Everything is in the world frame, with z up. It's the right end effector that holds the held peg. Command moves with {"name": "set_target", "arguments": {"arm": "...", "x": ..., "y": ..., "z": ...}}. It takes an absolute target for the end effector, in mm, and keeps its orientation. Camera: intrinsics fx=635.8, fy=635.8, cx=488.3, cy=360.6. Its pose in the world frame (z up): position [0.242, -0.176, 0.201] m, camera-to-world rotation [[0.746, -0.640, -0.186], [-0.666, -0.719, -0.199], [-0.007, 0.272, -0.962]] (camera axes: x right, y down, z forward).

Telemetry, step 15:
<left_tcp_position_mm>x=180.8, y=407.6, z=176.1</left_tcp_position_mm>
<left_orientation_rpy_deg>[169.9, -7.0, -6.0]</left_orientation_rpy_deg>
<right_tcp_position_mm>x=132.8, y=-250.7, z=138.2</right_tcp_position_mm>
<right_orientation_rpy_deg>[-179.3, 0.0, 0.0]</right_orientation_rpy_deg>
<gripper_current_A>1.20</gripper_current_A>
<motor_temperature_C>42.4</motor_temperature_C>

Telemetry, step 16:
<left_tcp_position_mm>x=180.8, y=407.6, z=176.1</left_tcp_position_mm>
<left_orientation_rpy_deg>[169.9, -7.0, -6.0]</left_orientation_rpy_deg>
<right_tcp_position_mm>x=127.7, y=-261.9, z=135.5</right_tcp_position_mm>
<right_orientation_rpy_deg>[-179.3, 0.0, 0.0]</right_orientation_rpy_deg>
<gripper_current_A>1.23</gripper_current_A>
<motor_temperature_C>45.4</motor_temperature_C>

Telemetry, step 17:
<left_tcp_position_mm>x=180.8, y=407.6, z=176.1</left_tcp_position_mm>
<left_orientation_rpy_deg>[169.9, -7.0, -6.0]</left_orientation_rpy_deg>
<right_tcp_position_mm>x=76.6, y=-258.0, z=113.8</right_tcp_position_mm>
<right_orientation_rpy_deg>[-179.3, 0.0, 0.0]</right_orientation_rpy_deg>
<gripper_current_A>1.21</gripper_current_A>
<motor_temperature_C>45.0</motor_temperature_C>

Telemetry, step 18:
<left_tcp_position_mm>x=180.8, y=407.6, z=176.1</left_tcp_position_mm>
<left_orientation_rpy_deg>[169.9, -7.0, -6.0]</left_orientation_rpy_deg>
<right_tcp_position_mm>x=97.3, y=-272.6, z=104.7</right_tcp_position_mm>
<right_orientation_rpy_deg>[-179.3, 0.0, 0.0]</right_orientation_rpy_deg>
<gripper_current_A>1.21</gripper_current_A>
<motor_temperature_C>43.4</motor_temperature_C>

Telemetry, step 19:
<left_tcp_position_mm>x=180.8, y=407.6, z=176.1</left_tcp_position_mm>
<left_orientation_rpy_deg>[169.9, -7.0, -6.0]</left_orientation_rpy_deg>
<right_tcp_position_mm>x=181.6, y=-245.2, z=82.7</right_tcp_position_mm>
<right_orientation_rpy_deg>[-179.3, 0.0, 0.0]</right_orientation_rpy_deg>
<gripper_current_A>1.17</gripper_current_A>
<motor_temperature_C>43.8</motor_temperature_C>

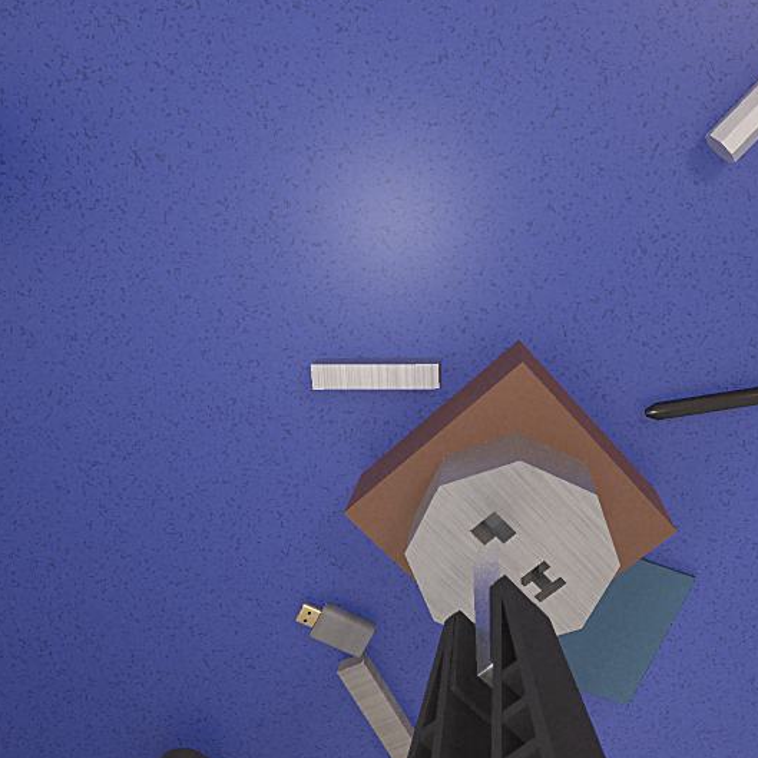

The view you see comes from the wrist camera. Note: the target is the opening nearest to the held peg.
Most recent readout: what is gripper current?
1.17 A
